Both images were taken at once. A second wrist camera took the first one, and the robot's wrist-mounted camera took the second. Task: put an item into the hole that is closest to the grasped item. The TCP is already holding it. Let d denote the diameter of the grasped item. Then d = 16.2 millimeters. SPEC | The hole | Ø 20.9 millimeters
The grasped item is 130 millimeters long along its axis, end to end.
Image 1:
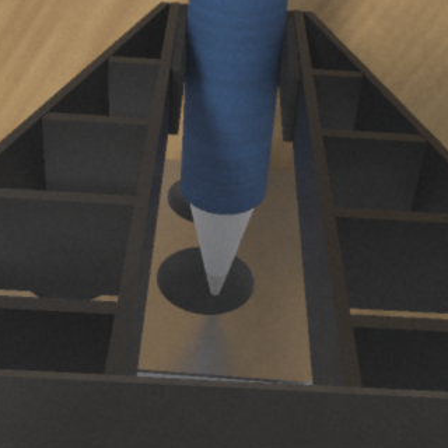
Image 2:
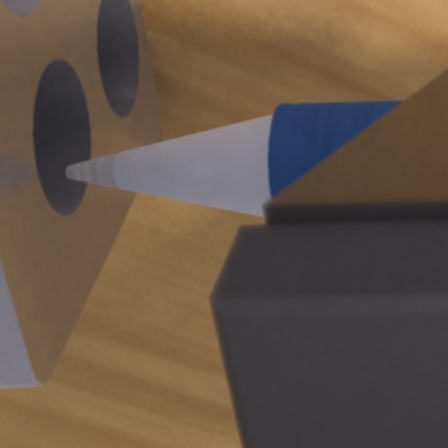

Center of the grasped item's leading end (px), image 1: (215, 292)
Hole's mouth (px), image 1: (205, 279)
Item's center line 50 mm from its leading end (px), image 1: (231, 85)
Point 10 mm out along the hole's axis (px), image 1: (210, 241)
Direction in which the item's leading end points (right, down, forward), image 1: [-0.07, 0.86, 0.50]
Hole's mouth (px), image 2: (64, 137)
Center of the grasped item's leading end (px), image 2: (68, 172)
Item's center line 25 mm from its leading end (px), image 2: (262, 167)
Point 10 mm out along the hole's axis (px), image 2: (141, 135)
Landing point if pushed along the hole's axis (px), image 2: (53, 172)
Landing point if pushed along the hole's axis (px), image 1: (214, 299)
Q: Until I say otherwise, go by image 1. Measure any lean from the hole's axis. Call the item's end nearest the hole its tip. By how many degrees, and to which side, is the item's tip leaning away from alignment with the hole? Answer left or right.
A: 2 degrees, right
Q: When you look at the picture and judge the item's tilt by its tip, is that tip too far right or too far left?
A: The tip is too far right.
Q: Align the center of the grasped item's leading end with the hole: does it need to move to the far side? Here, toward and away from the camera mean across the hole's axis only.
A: Yes
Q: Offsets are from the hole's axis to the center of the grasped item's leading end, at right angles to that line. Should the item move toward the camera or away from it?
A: away
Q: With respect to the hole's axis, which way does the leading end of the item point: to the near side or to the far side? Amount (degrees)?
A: Far side, 4°
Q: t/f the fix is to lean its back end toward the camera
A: false
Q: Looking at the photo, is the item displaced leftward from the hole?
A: No
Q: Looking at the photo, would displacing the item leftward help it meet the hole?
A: Yes
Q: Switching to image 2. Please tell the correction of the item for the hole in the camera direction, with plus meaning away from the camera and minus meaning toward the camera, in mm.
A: +4 mm
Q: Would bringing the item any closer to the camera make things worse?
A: Yes
